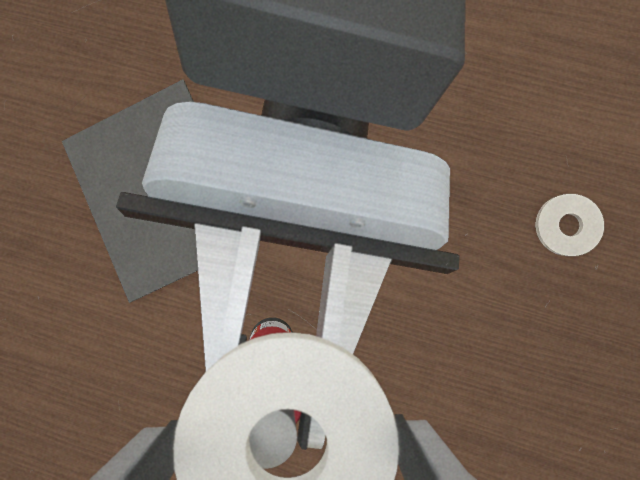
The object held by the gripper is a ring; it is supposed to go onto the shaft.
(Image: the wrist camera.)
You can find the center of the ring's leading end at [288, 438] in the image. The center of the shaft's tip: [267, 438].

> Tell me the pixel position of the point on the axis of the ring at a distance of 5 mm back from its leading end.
[287, 450]
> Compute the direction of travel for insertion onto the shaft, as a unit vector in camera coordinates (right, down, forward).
[-0.12, 0.01, 0.99]
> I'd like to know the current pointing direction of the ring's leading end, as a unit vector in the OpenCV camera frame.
[-0.03, 0.01, 1.00]
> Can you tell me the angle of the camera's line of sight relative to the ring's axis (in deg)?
27°
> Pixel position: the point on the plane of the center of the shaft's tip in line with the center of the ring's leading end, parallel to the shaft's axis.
[287, 429]
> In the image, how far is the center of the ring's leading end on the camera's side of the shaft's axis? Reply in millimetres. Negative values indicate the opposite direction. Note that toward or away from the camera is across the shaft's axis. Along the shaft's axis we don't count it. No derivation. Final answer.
2
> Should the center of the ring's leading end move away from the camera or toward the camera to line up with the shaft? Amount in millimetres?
away, 2 mm
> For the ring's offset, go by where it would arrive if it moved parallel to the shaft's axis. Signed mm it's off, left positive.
-5 mm
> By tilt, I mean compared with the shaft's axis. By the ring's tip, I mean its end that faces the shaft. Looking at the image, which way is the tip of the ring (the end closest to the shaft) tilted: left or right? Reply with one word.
right
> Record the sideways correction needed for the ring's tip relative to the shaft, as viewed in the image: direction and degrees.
Left, 5°
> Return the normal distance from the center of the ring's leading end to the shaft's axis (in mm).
6 mm
